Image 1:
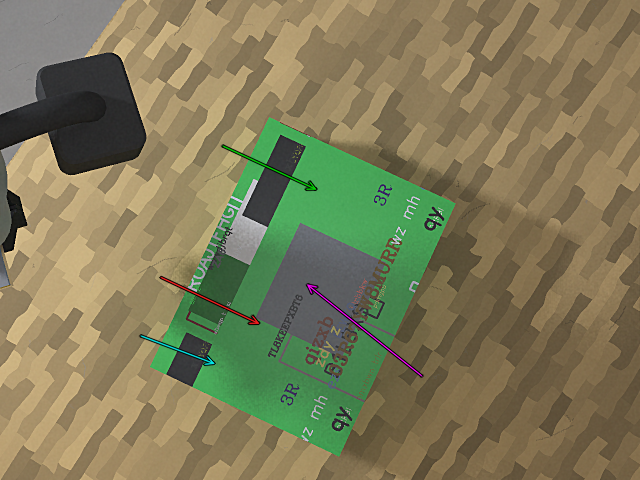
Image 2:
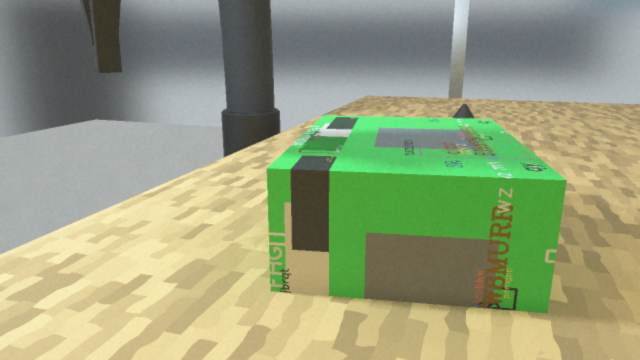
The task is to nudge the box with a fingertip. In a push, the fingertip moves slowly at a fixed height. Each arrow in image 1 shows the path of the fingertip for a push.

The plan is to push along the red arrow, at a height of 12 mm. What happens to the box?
It slides, and turns counterclockwise by about 30° (seen from above).
